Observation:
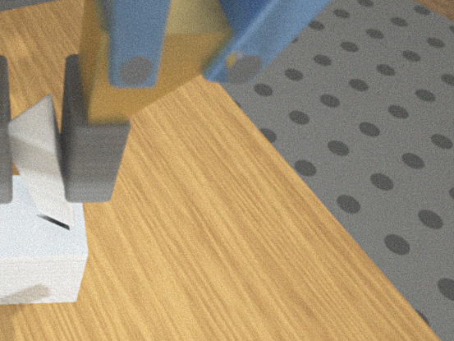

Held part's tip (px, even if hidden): [62, 211]
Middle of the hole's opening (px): [57, 214]
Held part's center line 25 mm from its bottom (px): [52, 182]
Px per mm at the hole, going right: 3.0
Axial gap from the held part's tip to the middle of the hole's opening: 5.1 mm
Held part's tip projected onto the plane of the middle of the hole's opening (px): [61, 219]
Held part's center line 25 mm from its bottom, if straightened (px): [67, 157]
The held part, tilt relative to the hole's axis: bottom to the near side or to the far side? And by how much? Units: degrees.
18 degrees to the far side
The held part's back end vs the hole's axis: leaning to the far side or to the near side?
Near side
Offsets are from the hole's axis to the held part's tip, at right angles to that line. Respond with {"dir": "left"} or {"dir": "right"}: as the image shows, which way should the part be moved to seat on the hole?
{"dir": "left"}
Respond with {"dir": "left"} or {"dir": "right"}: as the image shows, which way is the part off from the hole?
{"dir": "right"}
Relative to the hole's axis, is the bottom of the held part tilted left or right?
Right
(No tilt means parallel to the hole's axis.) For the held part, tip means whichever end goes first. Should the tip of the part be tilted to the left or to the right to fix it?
The tip should be tilted to the left.
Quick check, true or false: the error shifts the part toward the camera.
True
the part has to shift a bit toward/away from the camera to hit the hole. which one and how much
away, 1.9 mm
